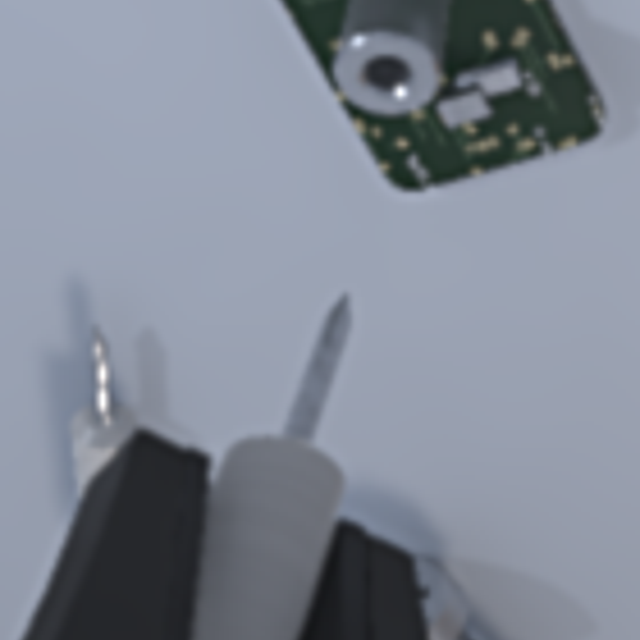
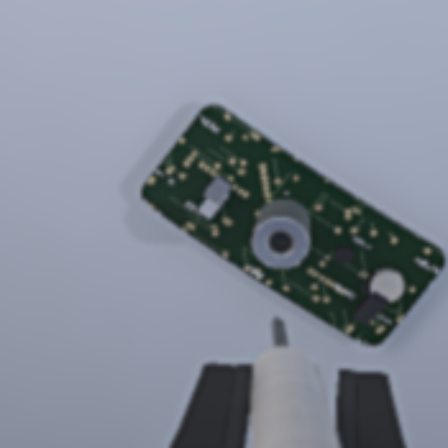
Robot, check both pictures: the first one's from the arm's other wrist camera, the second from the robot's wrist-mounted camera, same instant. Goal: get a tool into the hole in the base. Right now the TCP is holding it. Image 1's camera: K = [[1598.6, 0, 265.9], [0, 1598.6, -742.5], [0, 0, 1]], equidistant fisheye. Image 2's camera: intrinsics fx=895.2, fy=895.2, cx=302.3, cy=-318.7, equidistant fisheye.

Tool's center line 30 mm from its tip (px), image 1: (258, 541)
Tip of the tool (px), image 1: (347, 294)

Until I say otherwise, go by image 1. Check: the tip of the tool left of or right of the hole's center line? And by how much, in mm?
0 mm

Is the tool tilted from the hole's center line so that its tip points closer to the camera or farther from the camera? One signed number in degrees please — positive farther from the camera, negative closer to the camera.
3

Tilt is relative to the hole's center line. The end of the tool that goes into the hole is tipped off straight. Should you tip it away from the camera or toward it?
toward
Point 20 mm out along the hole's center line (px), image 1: (364, 196)
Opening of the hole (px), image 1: (386, 76)
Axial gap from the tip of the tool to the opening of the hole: 36 mm
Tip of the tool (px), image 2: (275, 316)
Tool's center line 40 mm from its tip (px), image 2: (294, 433)
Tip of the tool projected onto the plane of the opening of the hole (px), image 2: (284, 252)
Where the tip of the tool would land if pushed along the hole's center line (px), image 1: (390, 60)
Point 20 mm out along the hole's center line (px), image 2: (275, 274)

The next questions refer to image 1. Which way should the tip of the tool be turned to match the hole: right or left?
Left

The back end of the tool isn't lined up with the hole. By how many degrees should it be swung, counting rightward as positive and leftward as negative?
+5°
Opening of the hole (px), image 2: (280, 243)
